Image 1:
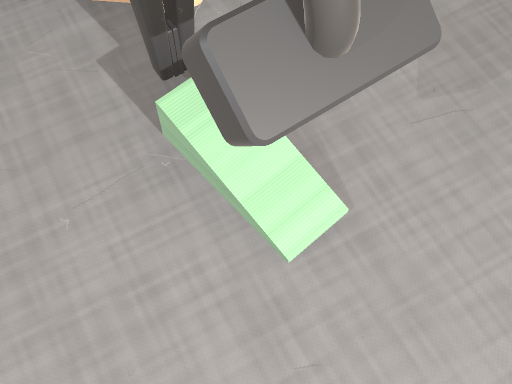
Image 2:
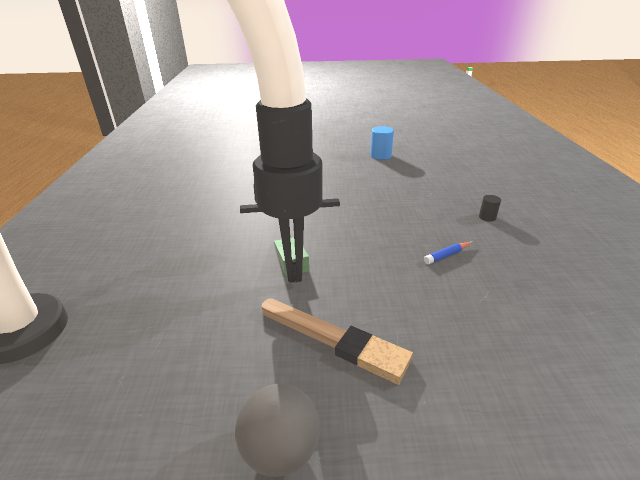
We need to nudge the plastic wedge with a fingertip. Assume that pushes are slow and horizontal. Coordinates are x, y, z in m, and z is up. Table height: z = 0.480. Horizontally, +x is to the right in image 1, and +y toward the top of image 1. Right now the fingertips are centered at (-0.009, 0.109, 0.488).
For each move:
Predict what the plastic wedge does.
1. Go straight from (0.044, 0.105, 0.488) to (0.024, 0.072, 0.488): It slides along with almost no turn.
